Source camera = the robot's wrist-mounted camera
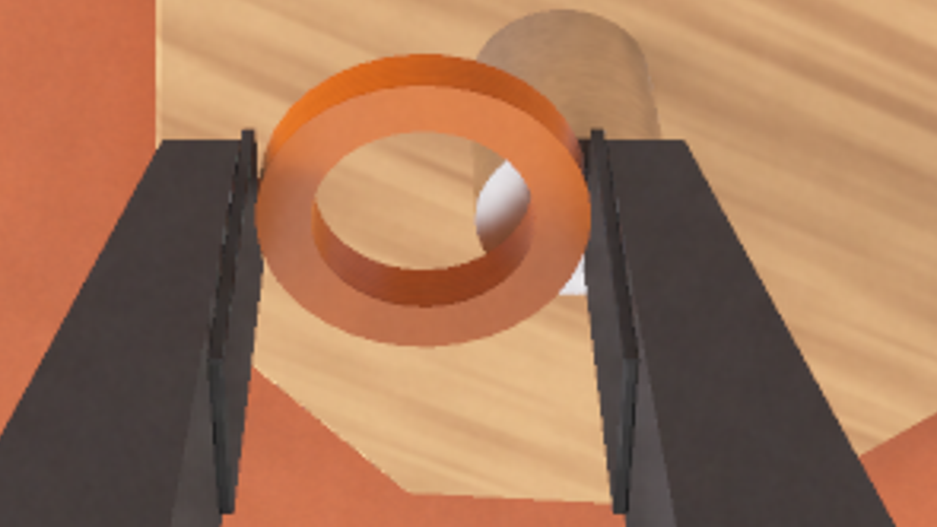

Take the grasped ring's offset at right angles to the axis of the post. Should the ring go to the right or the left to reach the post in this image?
The right
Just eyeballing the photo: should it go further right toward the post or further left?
It should go further right.
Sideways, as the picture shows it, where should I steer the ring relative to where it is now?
Further right
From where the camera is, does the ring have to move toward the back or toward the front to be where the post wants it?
back
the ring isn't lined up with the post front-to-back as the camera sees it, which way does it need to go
back, away from the camera
